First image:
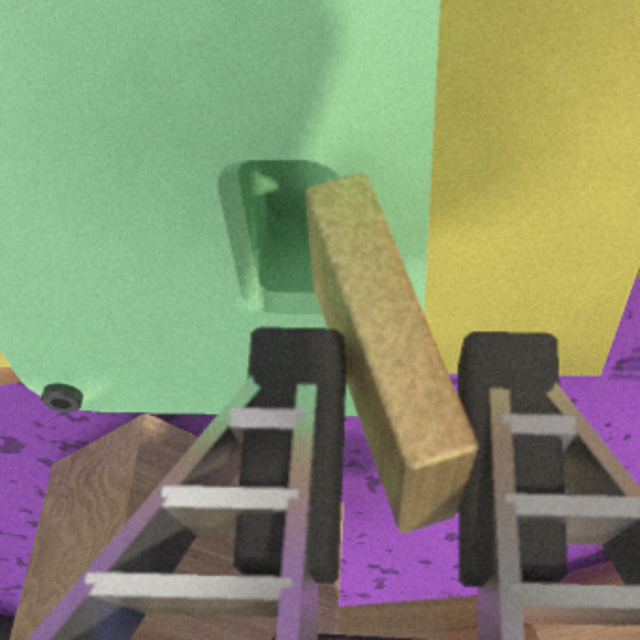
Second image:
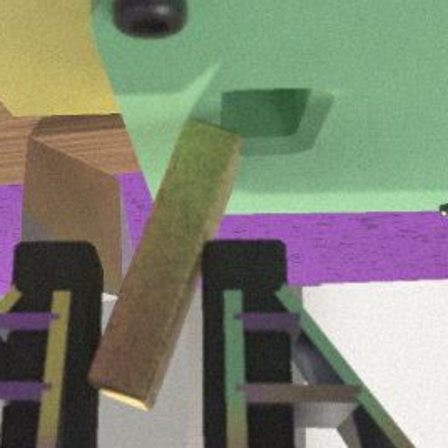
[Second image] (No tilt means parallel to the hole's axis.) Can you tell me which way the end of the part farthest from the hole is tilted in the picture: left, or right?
Left
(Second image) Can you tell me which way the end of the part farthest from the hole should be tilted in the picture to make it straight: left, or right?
Right
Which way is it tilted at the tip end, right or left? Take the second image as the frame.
right
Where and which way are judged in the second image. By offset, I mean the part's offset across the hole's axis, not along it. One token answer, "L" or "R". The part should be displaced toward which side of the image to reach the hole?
R
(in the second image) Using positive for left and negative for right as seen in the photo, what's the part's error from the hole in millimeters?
+6.3 mm
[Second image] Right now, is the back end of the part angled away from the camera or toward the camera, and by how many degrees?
Toward the camera, 7 degrees
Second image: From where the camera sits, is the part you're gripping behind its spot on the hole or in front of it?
Behind
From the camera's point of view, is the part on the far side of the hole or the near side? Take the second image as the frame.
The far side
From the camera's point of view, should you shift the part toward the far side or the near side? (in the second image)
The near side
